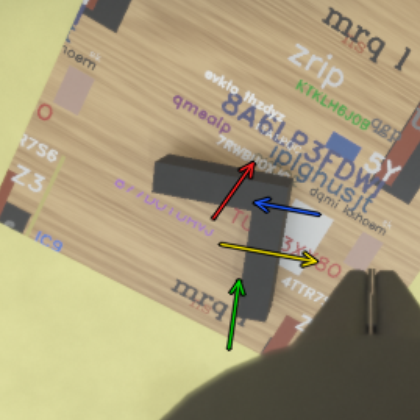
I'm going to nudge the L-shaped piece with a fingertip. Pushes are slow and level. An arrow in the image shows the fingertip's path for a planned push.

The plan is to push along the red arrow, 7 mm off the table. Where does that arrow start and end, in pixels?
From (213, 218) to (252, 163)

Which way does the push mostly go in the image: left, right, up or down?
up

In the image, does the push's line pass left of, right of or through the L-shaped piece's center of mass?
Left of it

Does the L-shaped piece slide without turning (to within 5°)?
No.
